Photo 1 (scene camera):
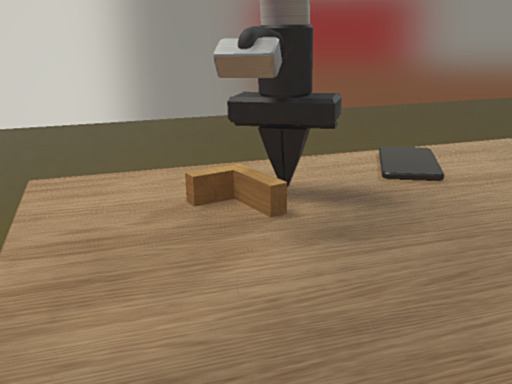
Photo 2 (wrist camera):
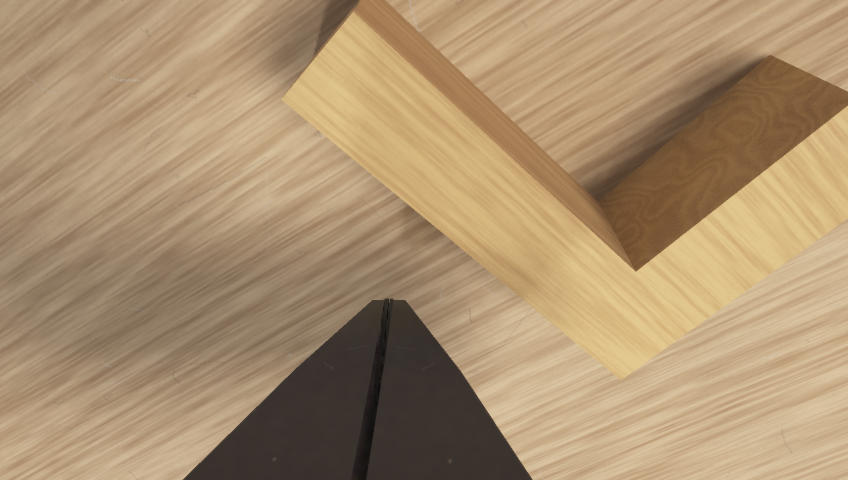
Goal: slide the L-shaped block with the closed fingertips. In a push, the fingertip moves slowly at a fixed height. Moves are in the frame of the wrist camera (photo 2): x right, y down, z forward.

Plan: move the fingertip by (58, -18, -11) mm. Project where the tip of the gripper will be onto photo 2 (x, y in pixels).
(646, 235)

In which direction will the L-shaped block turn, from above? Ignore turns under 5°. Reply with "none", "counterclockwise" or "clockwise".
counterclockwise

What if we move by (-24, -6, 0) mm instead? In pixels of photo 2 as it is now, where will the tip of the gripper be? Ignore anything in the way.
(290, 286)

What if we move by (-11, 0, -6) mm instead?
(341, 313)
